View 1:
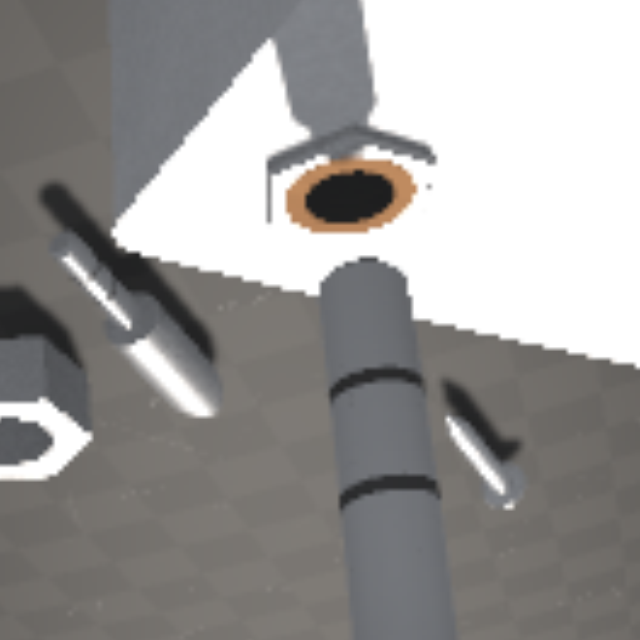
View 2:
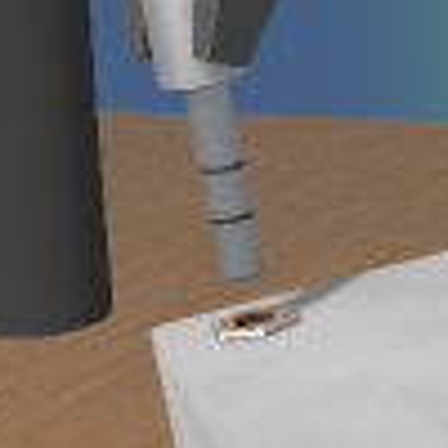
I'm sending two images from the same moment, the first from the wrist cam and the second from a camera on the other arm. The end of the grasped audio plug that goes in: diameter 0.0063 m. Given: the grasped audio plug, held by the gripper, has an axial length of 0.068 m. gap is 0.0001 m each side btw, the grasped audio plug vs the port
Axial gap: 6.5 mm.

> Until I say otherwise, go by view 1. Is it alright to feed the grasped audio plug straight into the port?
Yes. It's lined up and straight, so push it straight in.
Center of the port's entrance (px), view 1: (350, 197)
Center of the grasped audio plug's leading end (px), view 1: (361, 274)
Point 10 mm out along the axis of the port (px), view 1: (367, 317)
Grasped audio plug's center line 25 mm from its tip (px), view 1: (403, 621)
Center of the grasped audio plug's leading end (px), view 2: (245, 277)
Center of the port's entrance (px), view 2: (254, 318)
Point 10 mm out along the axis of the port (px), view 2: (240, 254)
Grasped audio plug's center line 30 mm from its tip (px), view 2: (203, 78)
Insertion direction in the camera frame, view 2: [0.18, 0.96, 0.21]
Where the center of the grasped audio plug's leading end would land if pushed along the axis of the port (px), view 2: (253, 318)
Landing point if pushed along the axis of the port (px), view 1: (350, 198)
